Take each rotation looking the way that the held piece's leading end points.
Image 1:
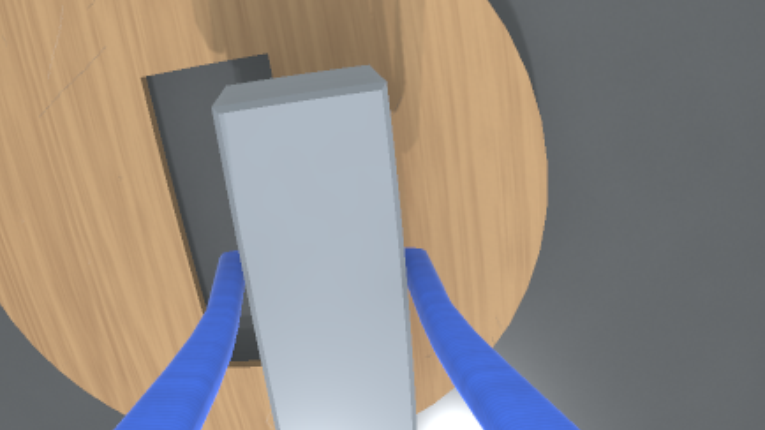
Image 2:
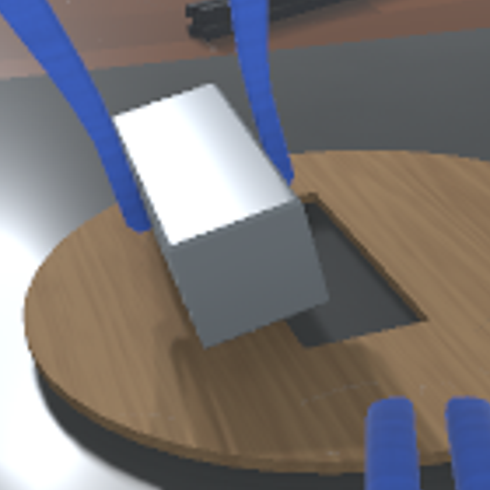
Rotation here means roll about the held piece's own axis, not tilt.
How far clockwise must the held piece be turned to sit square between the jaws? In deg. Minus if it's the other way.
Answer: 8
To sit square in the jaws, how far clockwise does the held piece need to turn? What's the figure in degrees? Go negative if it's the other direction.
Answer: 8
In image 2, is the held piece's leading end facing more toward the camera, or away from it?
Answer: Away
